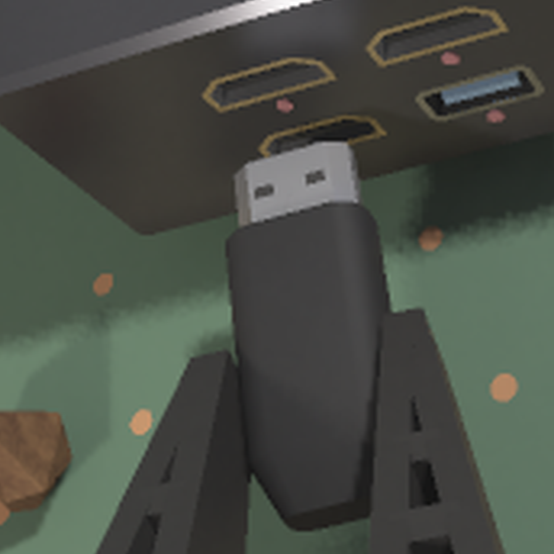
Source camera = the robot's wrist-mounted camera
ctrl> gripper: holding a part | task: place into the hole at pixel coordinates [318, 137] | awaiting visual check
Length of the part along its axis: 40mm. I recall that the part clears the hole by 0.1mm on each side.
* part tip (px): (291, 159)
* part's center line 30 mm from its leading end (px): (326, 416)
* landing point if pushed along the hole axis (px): (291, 105)
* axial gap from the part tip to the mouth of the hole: 7.3 mm
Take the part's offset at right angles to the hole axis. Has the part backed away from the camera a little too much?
No
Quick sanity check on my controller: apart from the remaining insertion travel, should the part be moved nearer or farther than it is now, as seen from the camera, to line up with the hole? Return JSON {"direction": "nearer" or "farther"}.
{"direction": "farther"}
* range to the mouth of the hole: 18.8 cm
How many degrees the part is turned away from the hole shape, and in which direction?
8.7° clockwise
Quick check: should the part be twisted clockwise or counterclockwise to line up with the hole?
counterclockwise
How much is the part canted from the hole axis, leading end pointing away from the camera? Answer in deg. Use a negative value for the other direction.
-1.2
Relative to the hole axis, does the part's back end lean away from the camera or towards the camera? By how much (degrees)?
away, 1.2 degrees
